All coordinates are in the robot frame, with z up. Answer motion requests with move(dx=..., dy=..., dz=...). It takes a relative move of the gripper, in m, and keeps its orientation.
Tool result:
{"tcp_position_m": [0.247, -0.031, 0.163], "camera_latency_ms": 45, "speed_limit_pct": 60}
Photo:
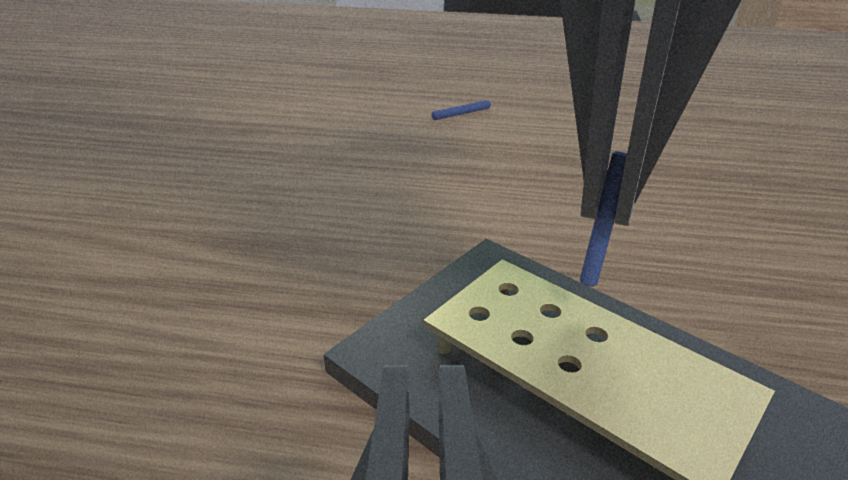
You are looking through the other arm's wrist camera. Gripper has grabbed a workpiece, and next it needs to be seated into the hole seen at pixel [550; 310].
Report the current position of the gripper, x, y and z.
[0.247, -0.031, 0.163]
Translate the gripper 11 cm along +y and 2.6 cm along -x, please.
move(dx=-0.026, dy=0.110, dz=0.000)
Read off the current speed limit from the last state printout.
60%
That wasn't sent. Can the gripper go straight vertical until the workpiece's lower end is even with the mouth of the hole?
move(dx=0.000, dy=0.000, dz=-0.013)
